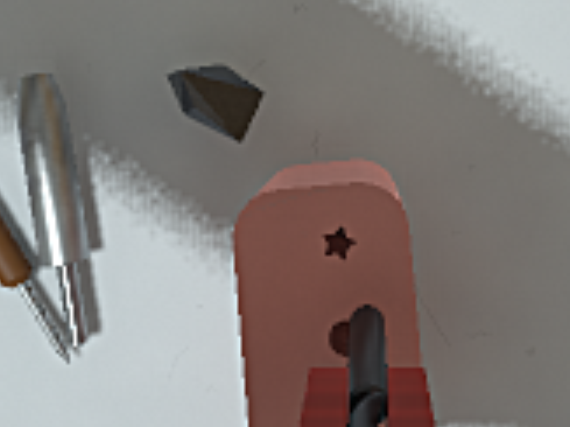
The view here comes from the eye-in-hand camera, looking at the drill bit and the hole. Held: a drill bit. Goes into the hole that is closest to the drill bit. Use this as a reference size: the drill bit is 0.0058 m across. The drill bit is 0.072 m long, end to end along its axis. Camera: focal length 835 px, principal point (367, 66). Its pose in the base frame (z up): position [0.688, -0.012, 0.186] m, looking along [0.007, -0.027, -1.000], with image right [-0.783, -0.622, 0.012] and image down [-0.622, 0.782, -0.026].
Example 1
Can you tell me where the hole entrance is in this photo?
(346, 338)
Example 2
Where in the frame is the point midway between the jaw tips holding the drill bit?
(367, 405)
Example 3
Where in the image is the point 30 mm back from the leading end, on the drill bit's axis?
(367, 400)
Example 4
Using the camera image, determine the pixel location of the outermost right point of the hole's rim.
(364, 338)
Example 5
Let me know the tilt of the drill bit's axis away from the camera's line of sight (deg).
19 degrees
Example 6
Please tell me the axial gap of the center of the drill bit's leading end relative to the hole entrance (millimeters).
0 mm
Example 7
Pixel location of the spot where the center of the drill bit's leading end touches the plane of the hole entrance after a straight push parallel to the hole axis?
(367, 320)
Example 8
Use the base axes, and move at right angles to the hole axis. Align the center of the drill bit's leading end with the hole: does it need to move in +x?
yes
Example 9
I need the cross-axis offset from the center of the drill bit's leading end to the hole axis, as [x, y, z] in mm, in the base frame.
[0.9, 4.4, 0.0]
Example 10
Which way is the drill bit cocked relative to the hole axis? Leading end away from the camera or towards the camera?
towards
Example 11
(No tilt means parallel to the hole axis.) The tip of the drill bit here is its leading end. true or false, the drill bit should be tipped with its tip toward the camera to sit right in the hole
false
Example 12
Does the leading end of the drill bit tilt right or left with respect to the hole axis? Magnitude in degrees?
right, 1 degree
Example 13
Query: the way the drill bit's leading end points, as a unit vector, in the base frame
[0.03, -0.06, -1.00]
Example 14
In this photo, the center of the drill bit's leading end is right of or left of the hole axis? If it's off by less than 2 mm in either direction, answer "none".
right
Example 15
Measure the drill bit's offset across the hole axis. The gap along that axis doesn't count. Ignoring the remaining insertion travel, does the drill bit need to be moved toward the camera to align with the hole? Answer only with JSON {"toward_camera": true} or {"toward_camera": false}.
{"toward_camera": false}
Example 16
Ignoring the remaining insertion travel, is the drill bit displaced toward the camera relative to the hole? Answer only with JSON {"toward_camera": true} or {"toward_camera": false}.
{"toward_camera": true}
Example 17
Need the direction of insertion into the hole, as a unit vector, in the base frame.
[0.00, 0.00, -1.00]
